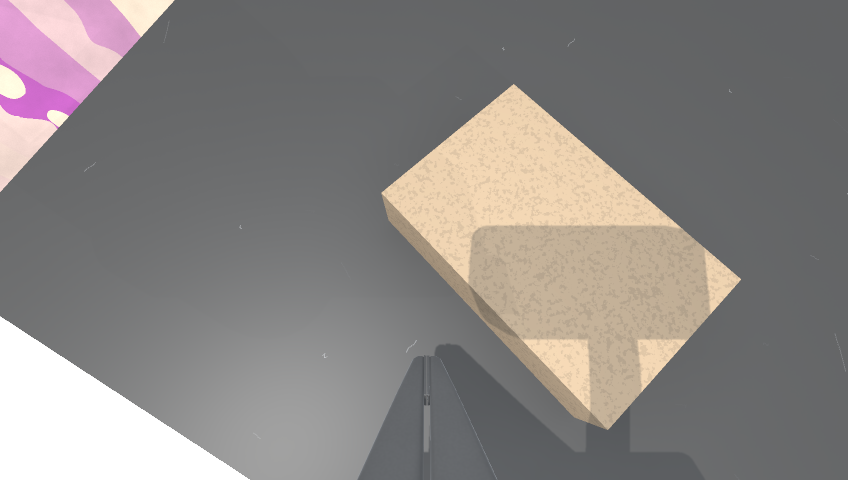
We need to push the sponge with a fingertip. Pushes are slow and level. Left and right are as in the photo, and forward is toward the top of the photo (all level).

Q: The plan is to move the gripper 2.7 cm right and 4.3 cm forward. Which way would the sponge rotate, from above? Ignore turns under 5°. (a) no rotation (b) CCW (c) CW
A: c

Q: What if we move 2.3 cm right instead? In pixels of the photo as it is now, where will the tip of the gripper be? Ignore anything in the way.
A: (494, 360)

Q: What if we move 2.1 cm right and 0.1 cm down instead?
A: (489, 360)

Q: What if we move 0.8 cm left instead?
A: (404, 361)
